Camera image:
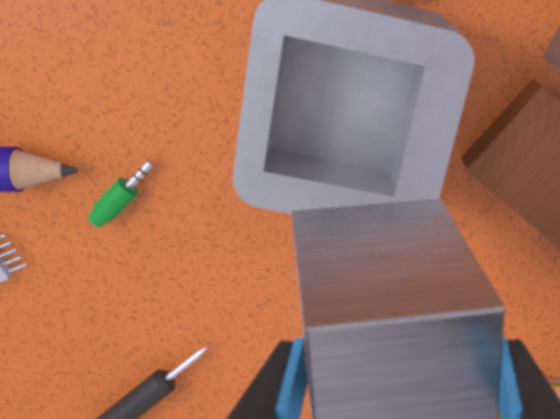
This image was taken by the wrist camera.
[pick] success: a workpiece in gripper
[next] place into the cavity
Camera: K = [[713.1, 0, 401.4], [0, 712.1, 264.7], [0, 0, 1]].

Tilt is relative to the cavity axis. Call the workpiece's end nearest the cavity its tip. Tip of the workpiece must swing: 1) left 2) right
2

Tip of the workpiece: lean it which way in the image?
Right

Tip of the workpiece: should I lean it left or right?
Right.

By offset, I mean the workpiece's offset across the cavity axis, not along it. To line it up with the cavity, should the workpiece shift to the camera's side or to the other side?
the camera's side

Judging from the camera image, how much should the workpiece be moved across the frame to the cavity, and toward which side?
7.2 mm toward the left

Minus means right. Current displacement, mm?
-7.2 mm

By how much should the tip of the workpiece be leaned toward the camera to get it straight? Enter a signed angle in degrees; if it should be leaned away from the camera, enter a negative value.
-2°

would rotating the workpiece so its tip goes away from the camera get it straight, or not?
yes

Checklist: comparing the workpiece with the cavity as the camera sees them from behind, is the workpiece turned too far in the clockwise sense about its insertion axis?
No
